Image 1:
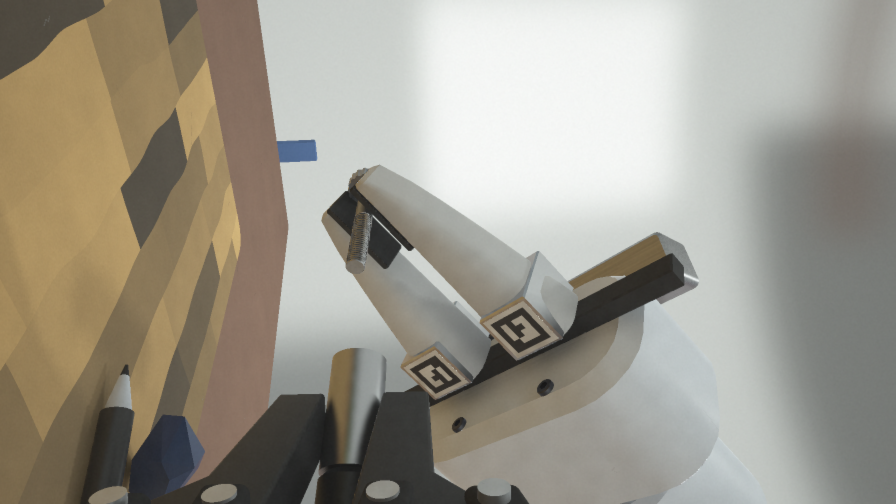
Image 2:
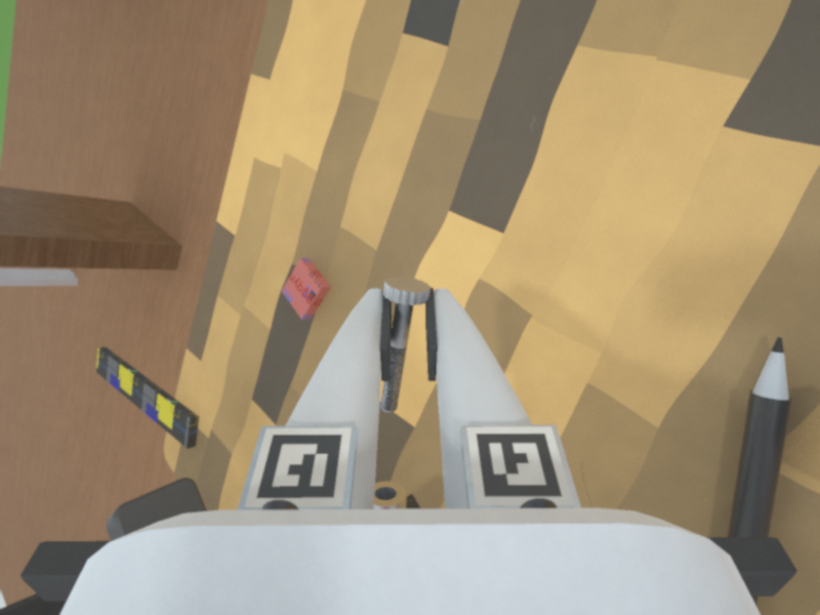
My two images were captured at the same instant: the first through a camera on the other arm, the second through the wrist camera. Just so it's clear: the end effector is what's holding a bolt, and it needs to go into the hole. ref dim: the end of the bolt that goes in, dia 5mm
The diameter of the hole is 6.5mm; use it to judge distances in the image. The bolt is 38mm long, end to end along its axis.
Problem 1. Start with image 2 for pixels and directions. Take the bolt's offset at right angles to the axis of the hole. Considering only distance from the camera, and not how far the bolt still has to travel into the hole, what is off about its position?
It is too far from the camera
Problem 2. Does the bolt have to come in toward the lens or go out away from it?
in
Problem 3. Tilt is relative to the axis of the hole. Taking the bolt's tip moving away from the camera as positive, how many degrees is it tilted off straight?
8°
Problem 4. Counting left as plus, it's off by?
-0.9 mm
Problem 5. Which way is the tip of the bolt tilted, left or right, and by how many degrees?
Left, 8 degrees
